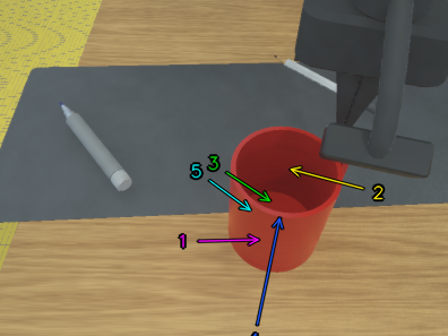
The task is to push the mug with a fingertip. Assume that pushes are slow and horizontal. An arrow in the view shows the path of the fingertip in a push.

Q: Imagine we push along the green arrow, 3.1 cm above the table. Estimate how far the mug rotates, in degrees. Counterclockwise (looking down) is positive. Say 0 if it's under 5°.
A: 0
